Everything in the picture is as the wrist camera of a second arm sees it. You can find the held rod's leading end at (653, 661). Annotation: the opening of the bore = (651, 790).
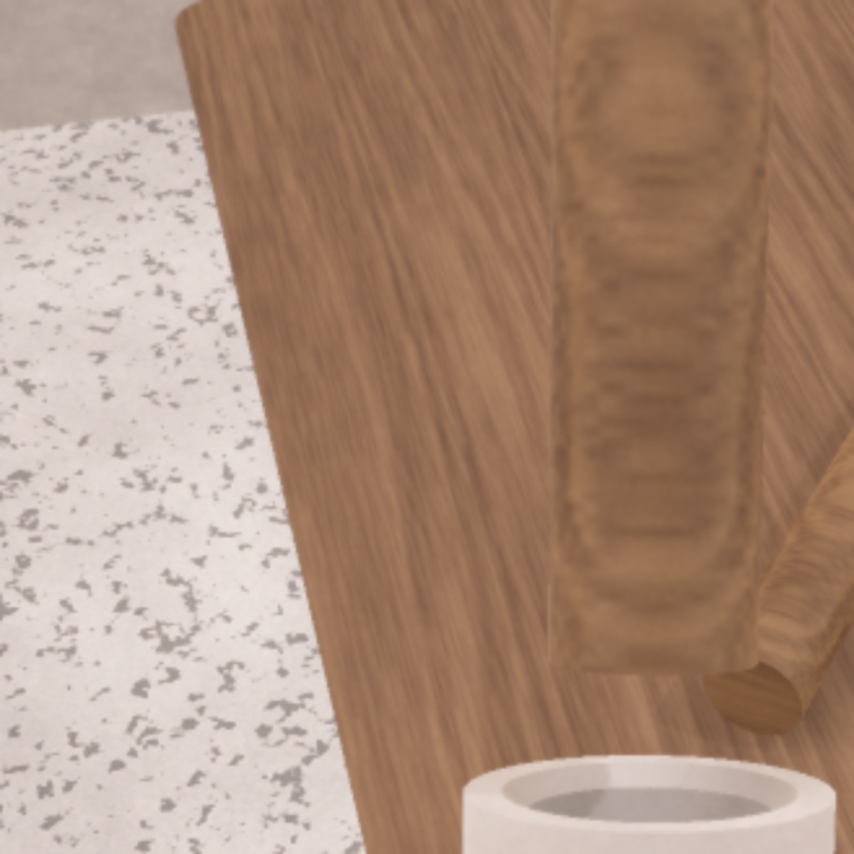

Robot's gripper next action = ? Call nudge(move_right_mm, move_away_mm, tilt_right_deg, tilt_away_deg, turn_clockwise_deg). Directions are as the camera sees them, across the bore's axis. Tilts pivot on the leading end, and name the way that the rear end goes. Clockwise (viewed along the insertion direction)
nudge(0.0, 0.0, 0, 0, 0)
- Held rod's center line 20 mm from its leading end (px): (657, 411)
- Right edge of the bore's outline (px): (775, 791)
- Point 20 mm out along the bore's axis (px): (655, 546)
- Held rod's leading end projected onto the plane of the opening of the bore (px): (651, 790)
